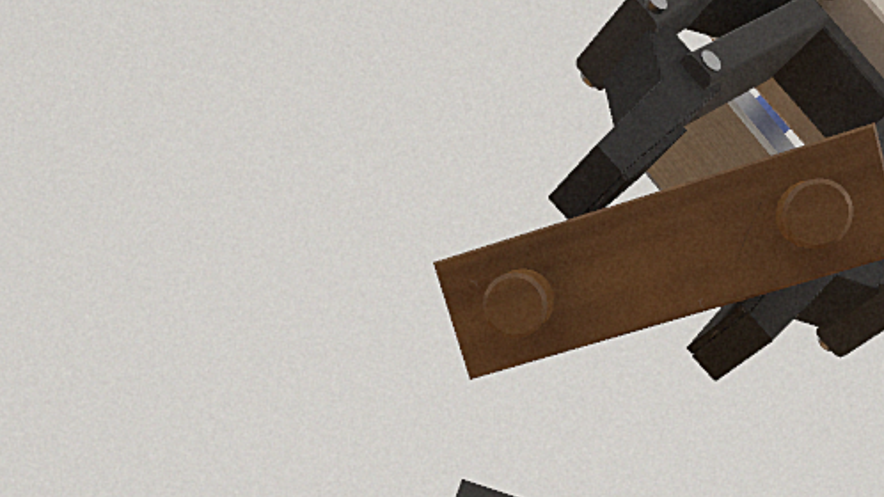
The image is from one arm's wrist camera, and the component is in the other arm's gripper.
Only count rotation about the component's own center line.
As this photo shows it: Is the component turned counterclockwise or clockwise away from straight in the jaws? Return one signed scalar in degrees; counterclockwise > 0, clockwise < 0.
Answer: -26
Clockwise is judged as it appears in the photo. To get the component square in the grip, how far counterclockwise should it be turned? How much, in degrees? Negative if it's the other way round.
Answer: +26
